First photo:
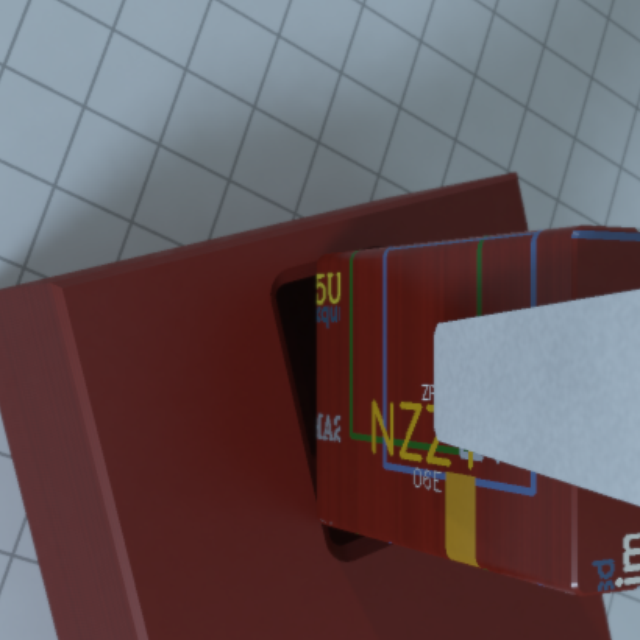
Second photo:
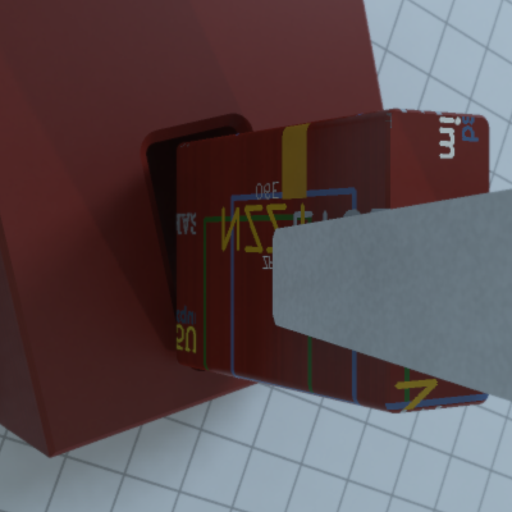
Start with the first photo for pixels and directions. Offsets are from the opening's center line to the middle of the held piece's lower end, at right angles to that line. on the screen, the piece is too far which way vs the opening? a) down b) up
b

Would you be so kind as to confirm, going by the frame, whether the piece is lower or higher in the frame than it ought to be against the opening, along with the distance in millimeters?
Higher, 2.0 mm

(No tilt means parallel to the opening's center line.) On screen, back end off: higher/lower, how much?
Lower, 2°

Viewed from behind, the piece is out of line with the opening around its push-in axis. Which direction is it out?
Clockwise

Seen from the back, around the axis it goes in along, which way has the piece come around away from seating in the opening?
Clockwise

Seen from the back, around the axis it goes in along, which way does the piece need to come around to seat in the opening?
Counterclockwise

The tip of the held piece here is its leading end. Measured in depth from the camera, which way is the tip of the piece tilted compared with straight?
Away from the camera
